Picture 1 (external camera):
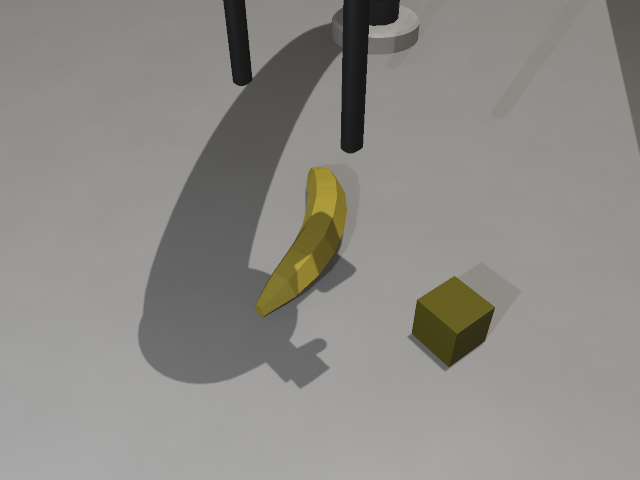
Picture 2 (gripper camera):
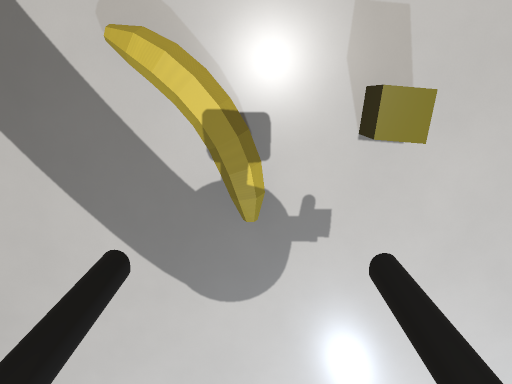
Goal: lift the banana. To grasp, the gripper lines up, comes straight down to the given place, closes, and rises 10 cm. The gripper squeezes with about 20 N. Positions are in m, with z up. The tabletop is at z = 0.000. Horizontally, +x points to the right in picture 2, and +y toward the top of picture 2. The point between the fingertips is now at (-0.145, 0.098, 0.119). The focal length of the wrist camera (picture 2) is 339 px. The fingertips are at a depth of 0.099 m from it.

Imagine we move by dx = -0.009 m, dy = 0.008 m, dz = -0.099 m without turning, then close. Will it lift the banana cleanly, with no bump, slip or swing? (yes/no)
no
